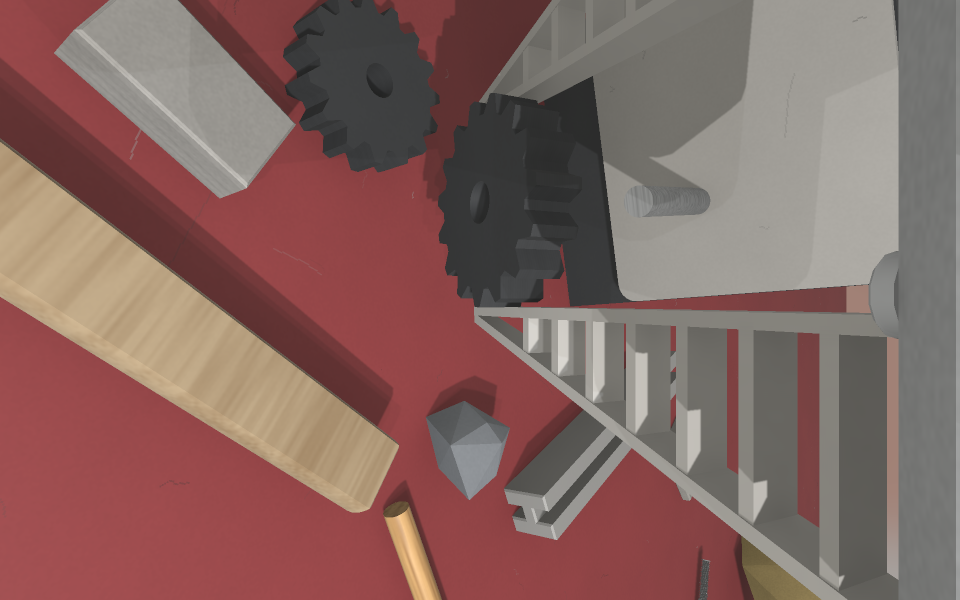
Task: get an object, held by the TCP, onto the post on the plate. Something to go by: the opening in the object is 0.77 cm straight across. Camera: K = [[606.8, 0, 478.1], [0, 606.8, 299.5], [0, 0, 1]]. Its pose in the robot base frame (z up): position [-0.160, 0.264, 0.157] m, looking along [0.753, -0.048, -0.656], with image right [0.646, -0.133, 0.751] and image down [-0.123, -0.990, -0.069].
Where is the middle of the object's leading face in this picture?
[520, 206]
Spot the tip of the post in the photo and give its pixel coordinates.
[638, 201]
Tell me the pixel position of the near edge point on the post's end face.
[653, 201]
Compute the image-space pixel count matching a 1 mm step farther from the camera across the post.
4.0
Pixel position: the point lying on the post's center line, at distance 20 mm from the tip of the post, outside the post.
[594, 201]
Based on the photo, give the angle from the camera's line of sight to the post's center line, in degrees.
25.7°
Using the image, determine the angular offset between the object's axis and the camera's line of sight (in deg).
59.2°
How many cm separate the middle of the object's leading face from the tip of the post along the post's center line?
3.99 cm
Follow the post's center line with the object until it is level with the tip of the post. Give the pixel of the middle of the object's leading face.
[621, 204]
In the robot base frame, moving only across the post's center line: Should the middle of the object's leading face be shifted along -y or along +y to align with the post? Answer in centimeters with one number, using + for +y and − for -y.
0.00
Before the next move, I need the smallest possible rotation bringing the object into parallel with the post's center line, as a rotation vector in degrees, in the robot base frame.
[0, 22, 8]
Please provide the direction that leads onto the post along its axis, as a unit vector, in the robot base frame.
[1.00, 0.00, 0.00]
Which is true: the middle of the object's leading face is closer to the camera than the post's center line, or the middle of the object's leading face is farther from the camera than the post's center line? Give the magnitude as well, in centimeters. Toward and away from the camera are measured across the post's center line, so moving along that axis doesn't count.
Farther, 0.44 cm
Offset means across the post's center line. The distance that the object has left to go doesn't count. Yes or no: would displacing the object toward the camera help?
Yes
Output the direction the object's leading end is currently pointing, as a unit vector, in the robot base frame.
[0.92, -0.14, 0.37]
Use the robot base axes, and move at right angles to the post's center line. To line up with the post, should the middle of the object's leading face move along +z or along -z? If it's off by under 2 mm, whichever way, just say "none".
+z
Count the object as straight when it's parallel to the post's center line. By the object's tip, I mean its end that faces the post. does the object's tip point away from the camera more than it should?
no
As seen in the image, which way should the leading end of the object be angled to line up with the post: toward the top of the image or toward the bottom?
top
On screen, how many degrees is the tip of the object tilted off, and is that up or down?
4.4°, down
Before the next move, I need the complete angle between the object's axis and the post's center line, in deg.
23.2°
